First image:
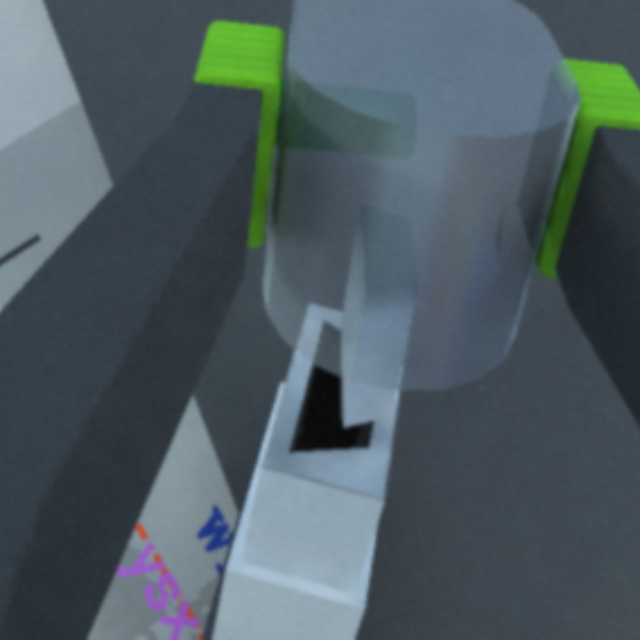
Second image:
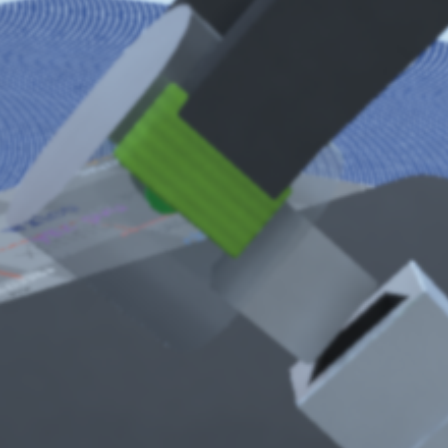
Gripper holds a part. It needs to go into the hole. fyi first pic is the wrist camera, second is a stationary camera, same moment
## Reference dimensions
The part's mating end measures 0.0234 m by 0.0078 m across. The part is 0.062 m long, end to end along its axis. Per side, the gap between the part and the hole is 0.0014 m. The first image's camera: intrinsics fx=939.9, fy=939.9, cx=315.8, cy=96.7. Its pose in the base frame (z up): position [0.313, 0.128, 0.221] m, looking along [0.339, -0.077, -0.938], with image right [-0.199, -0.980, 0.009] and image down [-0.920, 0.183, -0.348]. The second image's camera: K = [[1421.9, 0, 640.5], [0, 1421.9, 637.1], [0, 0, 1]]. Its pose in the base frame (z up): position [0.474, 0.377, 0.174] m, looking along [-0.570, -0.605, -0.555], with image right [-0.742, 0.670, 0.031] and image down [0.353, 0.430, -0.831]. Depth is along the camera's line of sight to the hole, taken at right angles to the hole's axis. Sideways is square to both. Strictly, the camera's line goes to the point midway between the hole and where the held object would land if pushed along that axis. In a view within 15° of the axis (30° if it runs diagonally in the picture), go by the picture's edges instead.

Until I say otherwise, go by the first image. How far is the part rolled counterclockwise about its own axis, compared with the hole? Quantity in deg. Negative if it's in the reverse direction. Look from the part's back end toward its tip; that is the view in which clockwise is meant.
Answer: 10
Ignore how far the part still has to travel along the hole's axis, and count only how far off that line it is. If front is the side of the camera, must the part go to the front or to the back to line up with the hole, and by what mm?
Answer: To the front, 1.4 mm.
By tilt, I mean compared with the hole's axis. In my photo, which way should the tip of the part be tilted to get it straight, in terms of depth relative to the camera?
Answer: Away from the camera
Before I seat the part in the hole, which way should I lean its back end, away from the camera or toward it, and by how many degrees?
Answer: Toward the camera, by 4 degrees.
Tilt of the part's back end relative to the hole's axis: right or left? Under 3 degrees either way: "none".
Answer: left
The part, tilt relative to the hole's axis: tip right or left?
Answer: right
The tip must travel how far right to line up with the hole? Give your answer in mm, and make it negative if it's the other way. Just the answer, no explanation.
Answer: -2.9
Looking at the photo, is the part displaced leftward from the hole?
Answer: No
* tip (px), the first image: [364, 378]
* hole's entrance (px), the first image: [342, 390]
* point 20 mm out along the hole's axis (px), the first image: [365, 304]
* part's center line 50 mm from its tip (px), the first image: [412, 116]
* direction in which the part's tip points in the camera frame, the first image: [-0.12, 0.88, 0.45]
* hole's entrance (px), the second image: [354, 331]
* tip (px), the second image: [339, 321]
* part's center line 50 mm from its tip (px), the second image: [150, 160]
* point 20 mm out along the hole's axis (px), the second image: [288, 265]
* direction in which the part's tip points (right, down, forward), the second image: [0.61, 0.49, 0.62]
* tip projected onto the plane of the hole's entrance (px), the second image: [348, 330]
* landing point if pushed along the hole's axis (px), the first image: [361, 389]
